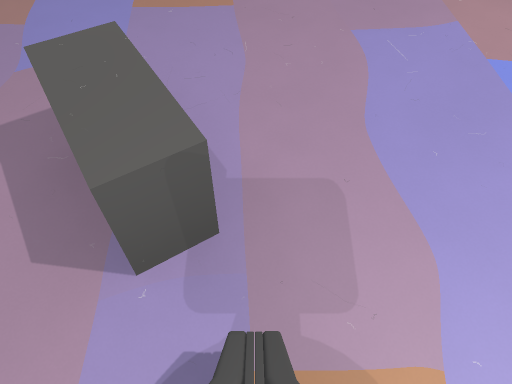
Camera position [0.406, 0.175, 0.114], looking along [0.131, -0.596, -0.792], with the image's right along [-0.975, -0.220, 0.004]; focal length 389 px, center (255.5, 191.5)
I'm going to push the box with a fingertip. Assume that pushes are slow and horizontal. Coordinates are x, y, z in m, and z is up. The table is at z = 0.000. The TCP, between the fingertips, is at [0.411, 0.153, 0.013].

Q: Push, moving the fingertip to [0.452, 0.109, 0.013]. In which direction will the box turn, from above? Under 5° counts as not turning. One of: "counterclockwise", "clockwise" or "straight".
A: straight
